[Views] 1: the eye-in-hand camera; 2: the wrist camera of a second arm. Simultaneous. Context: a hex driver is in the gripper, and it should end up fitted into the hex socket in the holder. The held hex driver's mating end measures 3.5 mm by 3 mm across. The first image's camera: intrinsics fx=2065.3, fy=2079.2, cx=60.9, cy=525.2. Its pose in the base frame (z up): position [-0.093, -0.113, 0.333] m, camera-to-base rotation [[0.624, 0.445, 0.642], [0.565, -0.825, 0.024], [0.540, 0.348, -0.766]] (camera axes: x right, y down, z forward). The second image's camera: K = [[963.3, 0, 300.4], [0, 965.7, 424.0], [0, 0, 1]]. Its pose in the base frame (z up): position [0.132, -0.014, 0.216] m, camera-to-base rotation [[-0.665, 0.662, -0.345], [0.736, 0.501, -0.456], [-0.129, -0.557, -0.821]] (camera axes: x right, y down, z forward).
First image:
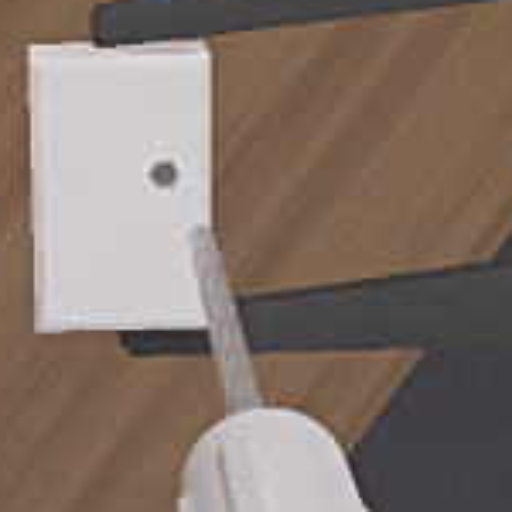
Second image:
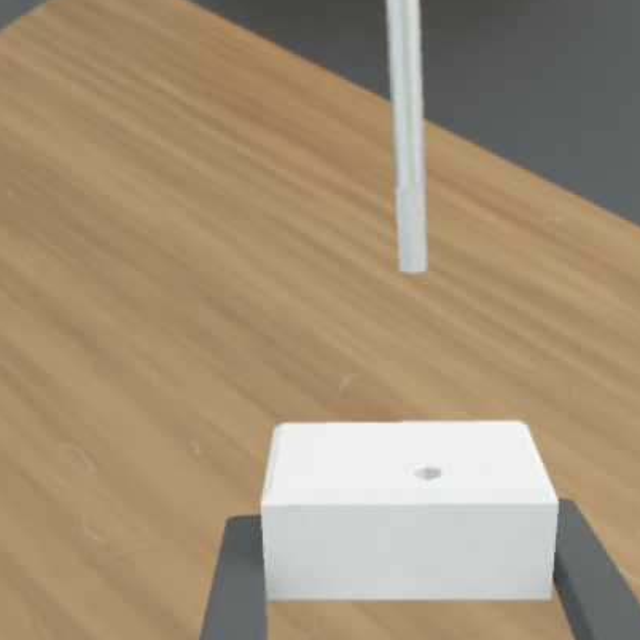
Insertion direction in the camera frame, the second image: [0.03, 0.92, 0.39]
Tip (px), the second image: (413, 269)
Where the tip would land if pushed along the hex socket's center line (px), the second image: (410, 483)
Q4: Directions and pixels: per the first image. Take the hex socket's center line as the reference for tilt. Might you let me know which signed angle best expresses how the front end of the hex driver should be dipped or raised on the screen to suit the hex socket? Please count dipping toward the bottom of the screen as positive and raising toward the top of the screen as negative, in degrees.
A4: +3°
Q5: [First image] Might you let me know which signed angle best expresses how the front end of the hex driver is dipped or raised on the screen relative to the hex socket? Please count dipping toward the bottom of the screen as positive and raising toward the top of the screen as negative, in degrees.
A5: -3°
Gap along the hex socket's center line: 29 mm
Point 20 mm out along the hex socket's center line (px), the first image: (171, 204)
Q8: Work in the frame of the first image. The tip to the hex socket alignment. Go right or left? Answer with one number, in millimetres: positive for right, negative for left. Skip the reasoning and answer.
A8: -3
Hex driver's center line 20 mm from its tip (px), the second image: (406, 95)
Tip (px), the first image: (200, 236)
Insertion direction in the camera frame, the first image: [0.00, -0.34, 0.94]
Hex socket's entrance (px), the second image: (427, 472)
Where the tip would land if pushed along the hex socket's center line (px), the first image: (187, 193)
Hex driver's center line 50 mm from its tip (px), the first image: (233, 363)
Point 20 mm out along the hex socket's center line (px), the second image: (430, 330)
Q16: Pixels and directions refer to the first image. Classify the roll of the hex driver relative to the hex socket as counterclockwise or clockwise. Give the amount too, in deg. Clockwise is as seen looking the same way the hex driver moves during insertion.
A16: Unclear from this view: somewhere between 29 degrees clockwise and 3 degrees counterclockwise. I'd look again from closer, or from another side.
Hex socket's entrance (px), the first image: (163, 176)
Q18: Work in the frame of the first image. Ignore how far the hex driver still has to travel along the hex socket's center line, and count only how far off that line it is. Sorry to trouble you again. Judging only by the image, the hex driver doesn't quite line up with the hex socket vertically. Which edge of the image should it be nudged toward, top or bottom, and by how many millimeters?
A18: Top, 2 mm
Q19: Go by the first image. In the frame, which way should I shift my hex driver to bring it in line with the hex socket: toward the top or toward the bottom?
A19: top
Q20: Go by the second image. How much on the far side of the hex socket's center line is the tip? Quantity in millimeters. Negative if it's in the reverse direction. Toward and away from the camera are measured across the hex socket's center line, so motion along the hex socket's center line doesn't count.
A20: -3
